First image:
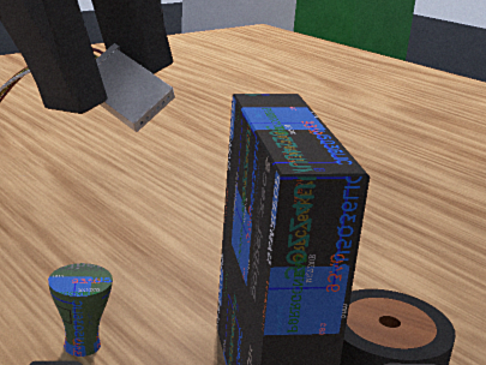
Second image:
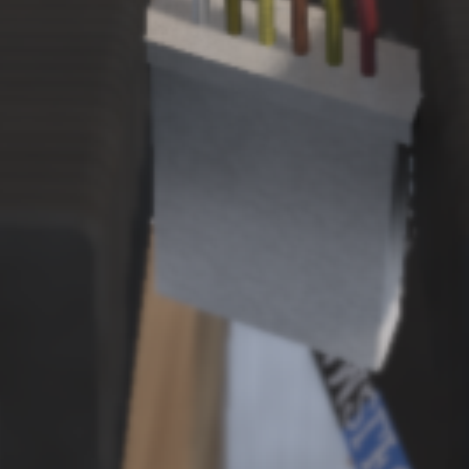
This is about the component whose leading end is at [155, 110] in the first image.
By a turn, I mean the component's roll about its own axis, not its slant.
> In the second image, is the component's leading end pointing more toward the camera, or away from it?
away
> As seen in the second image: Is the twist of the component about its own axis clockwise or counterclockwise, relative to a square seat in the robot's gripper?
clockwise
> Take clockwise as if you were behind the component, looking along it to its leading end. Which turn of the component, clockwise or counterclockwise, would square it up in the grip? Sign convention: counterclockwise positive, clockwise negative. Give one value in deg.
19
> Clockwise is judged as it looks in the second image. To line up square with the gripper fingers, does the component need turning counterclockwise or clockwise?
counterclockwise
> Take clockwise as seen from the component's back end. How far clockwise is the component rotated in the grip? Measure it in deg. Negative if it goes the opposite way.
19
